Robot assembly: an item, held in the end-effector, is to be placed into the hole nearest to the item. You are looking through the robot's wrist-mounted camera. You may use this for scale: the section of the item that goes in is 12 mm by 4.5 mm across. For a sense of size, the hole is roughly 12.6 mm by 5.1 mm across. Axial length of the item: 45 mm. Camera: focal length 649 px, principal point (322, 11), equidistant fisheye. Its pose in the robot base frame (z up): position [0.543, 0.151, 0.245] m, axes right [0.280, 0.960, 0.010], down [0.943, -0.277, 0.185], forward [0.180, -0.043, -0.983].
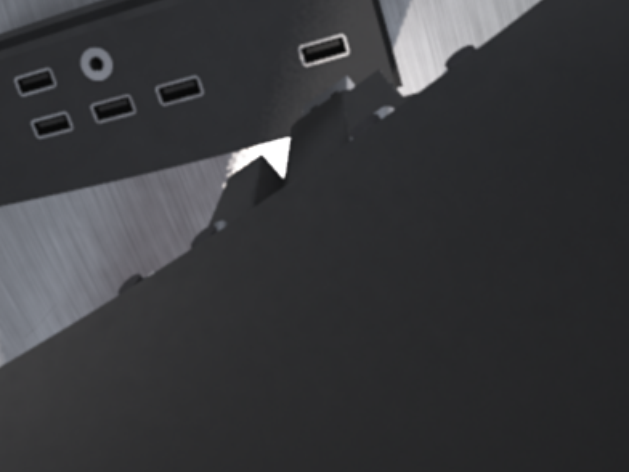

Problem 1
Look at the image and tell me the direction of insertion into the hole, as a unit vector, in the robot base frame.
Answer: [0.00, 0.00, -1.00]
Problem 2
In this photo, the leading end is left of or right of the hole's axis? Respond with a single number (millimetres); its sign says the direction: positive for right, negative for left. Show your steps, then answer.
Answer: Leading end at (330, 98), hole at (323, 50)
Gap along the axis ≈ 44.9 mm
Pushed straight in, it lands at (327, 48)
Its miss has a component of 3.5 px right
Scale that way ≈ 3.52 px/mm
Offset = 3.5 / 3.52 = 1.0 mm
Final answer: 1.0
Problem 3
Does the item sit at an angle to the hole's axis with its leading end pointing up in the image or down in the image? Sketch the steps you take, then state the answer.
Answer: Leading end at (330, 98)
20 mm back along its center line: (330, 139)
If it were straight, that would be at (333, 131)
The difference has a component of 8.4 px down in the image
At about 4.91 px/mm, that's 8.4 / 4.91 = 1.7 mm
Its back end leans asin(1.7 / 20) = 5° that way, so its leading end points up in the image
Final answer: up
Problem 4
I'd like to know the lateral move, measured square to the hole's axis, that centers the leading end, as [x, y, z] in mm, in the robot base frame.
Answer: [0.2, -1.1, 0.0]
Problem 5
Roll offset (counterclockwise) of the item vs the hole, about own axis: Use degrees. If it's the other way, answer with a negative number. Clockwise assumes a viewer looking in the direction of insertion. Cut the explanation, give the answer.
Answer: 21
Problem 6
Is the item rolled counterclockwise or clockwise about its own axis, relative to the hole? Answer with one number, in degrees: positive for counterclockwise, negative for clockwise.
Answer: 21
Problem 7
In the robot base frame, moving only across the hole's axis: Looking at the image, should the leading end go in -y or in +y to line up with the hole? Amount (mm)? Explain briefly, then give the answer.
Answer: Move right ≈ -1.0 mm, along [0.28, 0.96, 0.00]
Move down in the image ≈ 0.5 mm, along [0.96, -0.28, 0.00]
y: -1.0 × 0.96 + 0.5 × -0.28 = -1.1 mm
Final answer: -y, 1.1 mm
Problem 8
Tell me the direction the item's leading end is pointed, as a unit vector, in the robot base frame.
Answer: [-0.07, 0.05, -1.00]
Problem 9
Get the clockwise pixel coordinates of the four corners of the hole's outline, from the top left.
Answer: (300, 48), (342, 35), (347, 52), (305, 64)
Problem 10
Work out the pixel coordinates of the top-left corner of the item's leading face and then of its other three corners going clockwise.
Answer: (302, 105), (346, 75), (359, 90), (315, 120)
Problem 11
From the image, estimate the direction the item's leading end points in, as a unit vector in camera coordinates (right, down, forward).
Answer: [0.02, -0.27, 0.96]
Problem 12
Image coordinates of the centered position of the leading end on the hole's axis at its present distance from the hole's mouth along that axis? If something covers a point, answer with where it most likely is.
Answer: (326, 100)
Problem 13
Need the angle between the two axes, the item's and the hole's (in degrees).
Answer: 5 deg
